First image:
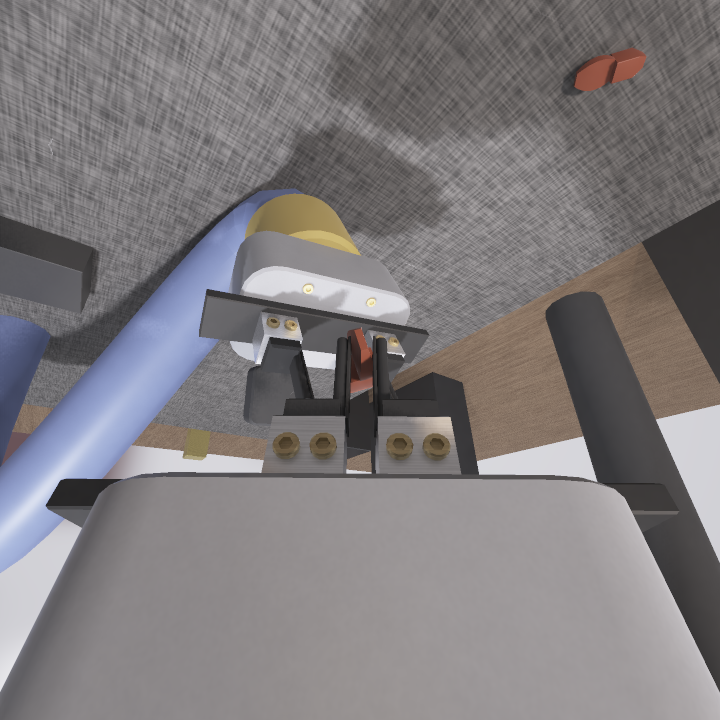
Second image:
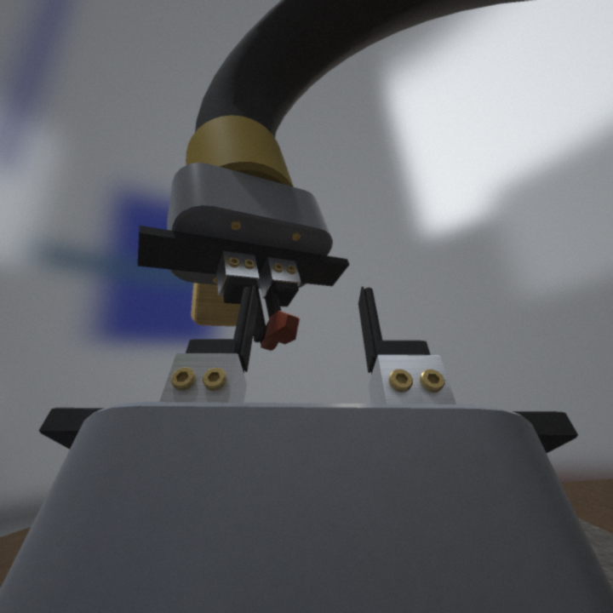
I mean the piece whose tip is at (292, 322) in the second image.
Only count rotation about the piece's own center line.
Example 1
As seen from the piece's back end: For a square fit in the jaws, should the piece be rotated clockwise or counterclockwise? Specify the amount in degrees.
clockwise, 17 deg

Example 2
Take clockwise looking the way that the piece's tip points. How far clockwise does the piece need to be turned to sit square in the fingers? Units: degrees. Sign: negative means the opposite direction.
+17

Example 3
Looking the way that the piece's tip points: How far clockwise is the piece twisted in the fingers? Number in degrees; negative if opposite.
-17

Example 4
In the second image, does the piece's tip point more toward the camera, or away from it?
toward
